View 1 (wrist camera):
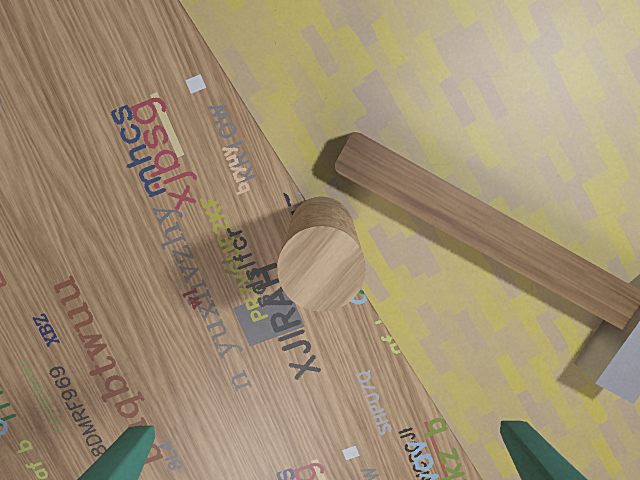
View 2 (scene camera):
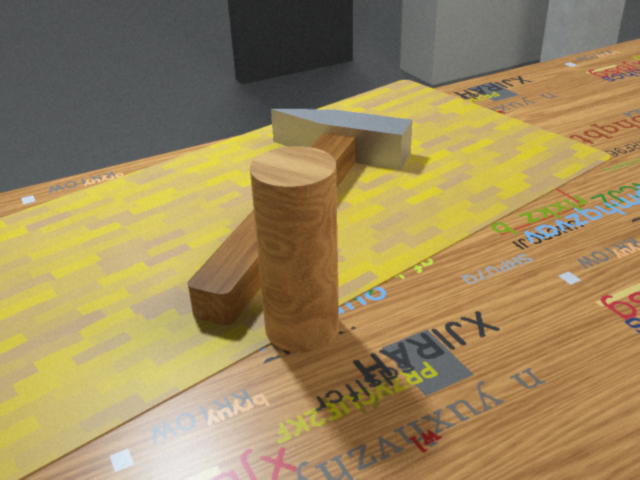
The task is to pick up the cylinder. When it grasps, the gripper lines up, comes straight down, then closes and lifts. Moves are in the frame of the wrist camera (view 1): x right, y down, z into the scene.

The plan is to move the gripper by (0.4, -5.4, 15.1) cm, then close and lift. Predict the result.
It's held firmly, and lifts cleanly.

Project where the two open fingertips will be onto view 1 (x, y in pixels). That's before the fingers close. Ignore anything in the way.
(252, 223) and (408, 221)

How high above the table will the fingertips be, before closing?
4.6 cm

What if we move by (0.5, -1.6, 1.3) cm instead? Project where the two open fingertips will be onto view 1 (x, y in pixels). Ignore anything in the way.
(189, 353) and (501, 348)

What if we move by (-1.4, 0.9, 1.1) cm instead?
(111, 453) and (430, 449)

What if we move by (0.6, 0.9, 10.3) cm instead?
(243, 366) and (432, 363)

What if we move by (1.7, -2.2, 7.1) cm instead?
(261, 304) and (482, 300)
